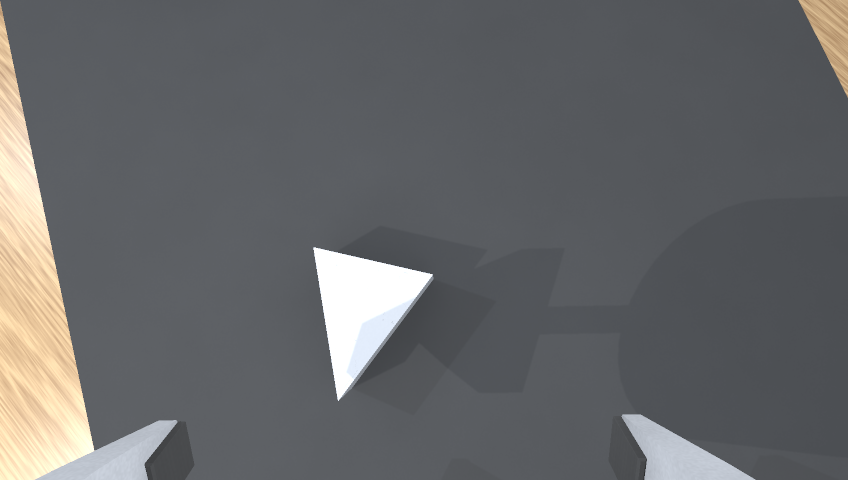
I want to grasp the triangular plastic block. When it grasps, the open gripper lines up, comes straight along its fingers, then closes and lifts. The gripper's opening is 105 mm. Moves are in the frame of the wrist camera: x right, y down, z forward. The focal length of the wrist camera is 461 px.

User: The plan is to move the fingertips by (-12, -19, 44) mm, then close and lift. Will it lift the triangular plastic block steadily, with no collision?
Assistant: No

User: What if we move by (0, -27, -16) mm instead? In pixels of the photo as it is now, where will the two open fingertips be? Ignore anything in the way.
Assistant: (153, 350) and (640, 342)

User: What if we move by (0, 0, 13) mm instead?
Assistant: (215, 421) and (590, 417)
